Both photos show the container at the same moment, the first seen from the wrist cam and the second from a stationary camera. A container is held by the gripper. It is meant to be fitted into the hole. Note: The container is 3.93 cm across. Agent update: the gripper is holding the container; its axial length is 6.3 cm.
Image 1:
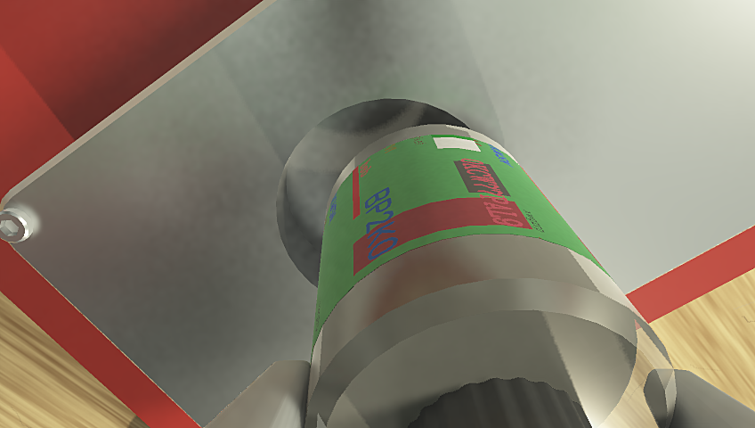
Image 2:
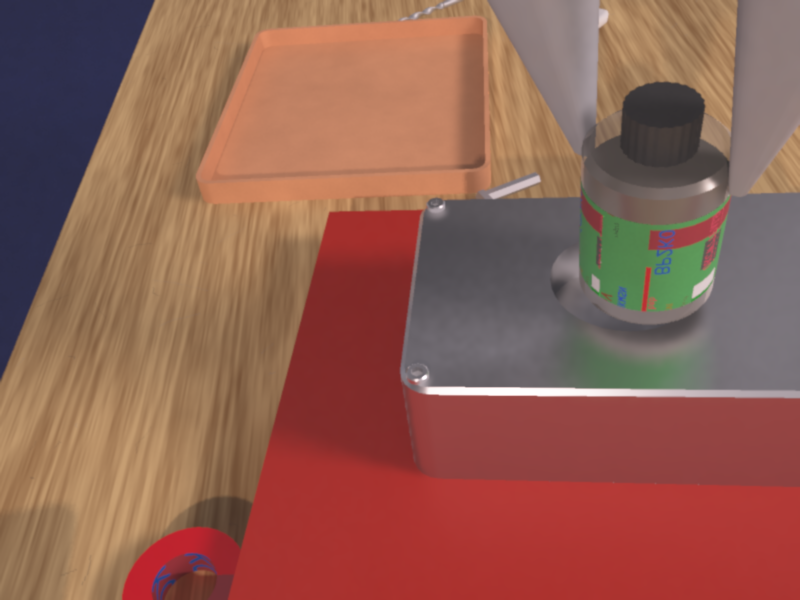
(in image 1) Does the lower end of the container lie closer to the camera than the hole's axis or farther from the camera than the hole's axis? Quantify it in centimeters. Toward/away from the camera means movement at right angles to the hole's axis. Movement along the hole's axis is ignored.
0.2 cm farther

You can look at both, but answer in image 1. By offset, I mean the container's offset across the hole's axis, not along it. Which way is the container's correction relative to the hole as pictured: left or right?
Left

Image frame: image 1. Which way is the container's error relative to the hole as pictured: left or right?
Right

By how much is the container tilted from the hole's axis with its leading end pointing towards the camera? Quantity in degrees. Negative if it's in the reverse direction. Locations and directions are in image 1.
4.7

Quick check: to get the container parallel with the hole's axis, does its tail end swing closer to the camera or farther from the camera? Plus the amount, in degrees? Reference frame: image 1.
4.7 deg closer
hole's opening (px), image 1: (390, 213)
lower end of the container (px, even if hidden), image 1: (428, 221)
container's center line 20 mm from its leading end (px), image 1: (445, 279)
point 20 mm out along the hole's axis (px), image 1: (397, 258)
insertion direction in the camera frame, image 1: [-0.04, -0.38, 0.92]
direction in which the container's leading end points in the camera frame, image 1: [-0.04, -0.45, 0.89]
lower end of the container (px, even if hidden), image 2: (644, 279)
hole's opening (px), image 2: (622, 279)
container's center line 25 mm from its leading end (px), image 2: (650, 218)
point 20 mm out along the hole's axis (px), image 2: (628, 229)
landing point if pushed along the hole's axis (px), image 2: (642, 288)
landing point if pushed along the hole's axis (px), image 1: (425, 213)
